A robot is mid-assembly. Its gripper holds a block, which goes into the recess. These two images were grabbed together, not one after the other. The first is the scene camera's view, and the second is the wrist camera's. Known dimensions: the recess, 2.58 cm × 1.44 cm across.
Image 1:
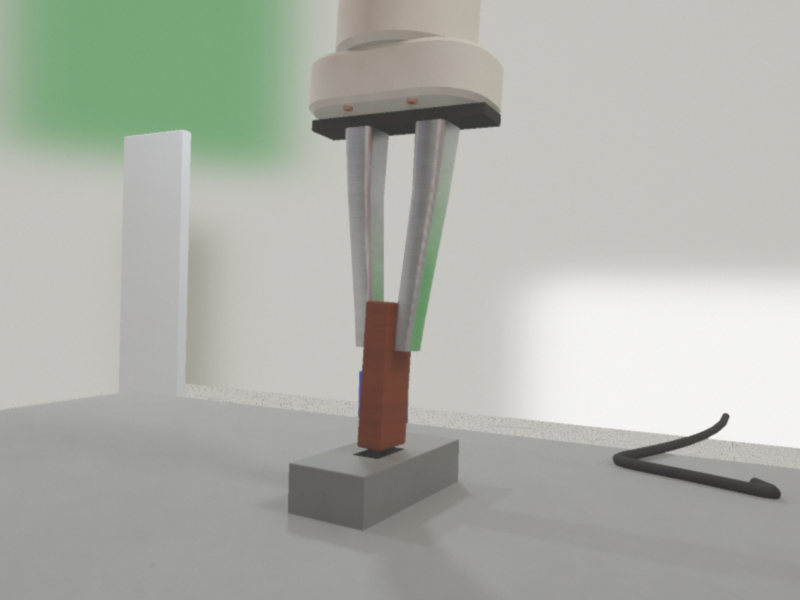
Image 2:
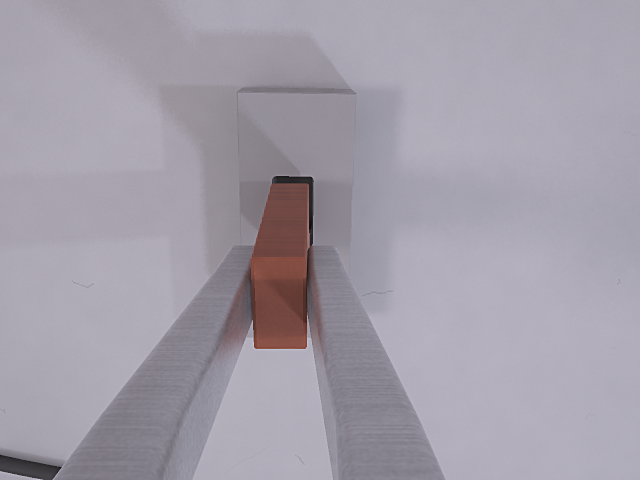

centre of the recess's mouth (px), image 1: [379, 451]
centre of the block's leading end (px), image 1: [381, 445]
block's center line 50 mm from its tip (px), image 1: [388, 340]
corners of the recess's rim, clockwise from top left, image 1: [351, 454], [380, 444], [405, 448], [377, 459]
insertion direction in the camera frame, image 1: [-0.02, 1.00, 0.01]
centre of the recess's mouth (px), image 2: [292, 212]
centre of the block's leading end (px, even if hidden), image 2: [290, 216]
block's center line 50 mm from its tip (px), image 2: [283, 274]
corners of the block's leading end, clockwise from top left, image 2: [273, 185], [306, 185], [306, 247], [274, 247]
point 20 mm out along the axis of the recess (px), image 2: [292, 229]
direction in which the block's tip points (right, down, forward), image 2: [0.00, -0.34, 0.94]
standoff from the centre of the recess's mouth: 2.9 mm
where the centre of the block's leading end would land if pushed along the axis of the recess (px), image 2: [290, 214]
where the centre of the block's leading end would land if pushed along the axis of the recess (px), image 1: [381, 451]

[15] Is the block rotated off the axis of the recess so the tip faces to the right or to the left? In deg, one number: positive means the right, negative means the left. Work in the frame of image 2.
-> +1

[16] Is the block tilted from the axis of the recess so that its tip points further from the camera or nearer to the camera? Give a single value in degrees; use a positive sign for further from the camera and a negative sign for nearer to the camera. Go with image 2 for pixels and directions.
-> -2

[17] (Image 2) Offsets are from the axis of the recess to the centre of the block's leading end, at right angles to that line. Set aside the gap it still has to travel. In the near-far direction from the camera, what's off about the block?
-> It's too far from the camera.

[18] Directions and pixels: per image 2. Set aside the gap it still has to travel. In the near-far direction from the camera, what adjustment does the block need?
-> Move it nearer the camera.

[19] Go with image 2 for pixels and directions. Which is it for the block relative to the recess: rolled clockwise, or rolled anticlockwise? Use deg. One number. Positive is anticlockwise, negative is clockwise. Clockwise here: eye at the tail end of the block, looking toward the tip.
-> +1
